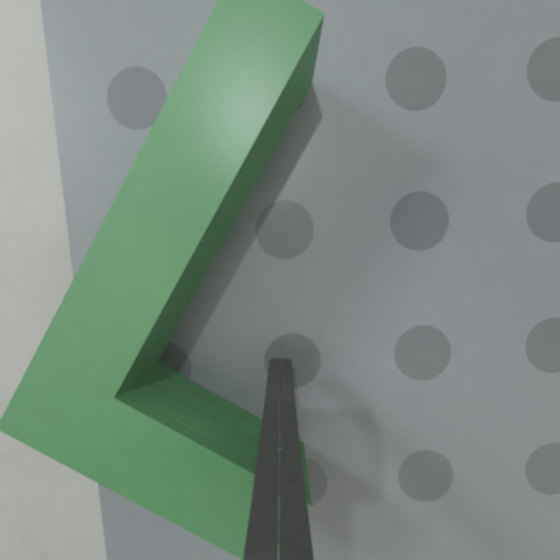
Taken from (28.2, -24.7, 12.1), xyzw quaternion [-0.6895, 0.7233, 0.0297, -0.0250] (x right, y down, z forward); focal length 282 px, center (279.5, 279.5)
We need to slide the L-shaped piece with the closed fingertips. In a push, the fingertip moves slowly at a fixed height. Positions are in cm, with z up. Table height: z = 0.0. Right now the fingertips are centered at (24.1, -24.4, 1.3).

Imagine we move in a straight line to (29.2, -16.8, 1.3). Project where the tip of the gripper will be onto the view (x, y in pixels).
(75, 241)

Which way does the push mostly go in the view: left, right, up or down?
left

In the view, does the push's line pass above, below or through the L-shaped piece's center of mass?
Through it

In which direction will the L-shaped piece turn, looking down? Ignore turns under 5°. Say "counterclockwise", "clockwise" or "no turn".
no turn
